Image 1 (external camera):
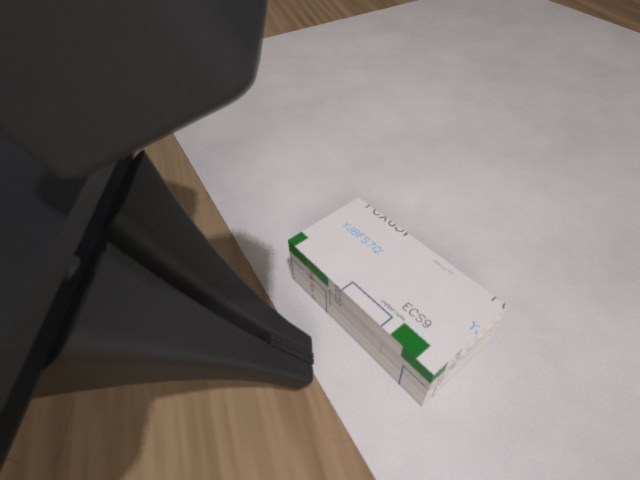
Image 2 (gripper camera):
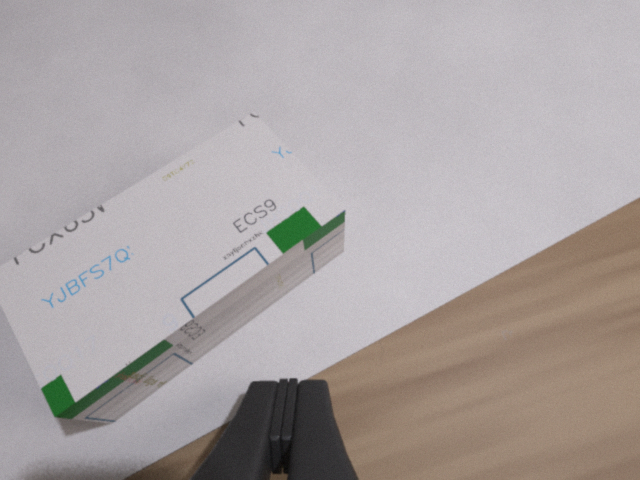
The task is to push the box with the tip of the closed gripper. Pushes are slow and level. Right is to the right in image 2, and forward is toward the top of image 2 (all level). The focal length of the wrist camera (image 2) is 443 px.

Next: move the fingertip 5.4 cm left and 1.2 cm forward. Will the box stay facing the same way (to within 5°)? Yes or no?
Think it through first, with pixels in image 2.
The push goes from (289, 393) to (62, 338).
In image 2, it goes mostly left.
The center of mass is at (186, 261). Projected to the push's height, it's at (190, 266).
The push's line passes below the center of mass.
Pushing left, below the center of mass, turns it clockwise.
Answer: No

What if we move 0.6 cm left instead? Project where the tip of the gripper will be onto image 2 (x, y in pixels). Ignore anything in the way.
(263, 393)
